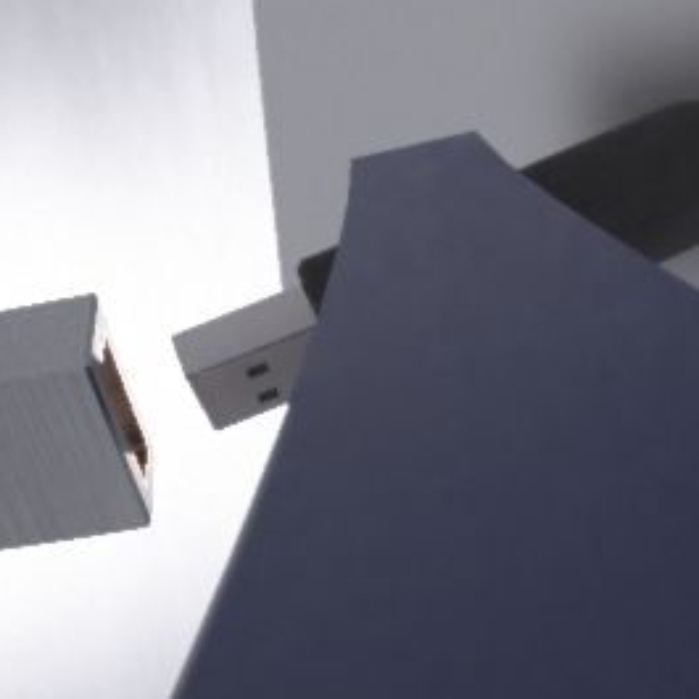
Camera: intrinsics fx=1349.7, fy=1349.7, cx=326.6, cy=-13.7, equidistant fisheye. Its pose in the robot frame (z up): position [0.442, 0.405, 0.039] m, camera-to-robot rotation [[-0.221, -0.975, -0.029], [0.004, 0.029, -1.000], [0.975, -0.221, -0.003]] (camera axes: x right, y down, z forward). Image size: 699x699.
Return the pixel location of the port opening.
[125, 410]
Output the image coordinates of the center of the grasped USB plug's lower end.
[192, 386]
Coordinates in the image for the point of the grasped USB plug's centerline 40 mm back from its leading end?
[613, 208]
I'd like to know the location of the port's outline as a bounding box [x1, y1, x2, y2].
[100, 332, 147, 485]
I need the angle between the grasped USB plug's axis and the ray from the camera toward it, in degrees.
86.9 degrees
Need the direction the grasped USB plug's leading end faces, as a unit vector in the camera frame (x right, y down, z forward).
[-0.92, 0.36, -0.15]
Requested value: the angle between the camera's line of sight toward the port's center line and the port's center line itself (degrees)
77.7 degrees
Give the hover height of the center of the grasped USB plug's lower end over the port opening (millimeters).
5.1 mm
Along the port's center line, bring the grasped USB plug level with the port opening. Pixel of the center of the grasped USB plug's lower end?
[134, 397]
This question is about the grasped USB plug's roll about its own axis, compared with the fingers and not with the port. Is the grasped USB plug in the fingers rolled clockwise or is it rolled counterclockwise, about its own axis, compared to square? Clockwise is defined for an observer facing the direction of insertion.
Counterclockwise
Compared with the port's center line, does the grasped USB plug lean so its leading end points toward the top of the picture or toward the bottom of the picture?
Down
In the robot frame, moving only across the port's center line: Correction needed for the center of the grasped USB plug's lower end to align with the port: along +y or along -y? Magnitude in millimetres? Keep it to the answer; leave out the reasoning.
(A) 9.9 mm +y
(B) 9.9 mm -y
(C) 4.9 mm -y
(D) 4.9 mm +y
D
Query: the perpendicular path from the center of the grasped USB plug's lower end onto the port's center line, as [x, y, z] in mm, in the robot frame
[0.5, 4.9, 0.0]
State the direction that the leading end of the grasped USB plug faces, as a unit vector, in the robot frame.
[-0.14, 0.15, -0.98]
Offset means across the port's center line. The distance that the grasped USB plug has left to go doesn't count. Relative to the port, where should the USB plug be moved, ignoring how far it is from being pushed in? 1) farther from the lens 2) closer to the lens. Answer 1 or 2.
2
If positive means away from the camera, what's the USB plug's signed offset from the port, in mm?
+4.8 mm
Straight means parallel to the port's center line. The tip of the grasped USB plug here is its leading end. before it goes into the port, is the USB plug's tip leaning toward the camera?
yes
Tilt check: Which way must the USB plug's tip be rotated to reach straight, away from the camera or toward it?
The tip must be rotated 6.2° away from the camera.
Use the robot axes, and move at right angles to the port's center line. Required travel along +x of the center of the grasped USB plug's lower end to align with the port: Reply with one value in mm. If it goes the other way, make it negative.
0.5
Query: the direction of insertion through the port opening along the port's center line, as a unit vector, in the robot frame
[0.00, 0.00, -1.00]
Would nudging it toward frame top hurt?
Yes
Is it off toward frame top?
Yes
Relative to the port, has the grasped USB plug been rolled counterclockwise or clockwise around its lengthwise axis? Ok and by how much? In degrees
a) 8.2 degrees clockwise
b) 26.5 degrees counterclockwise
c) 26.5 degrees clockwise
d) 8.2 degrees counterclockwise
b
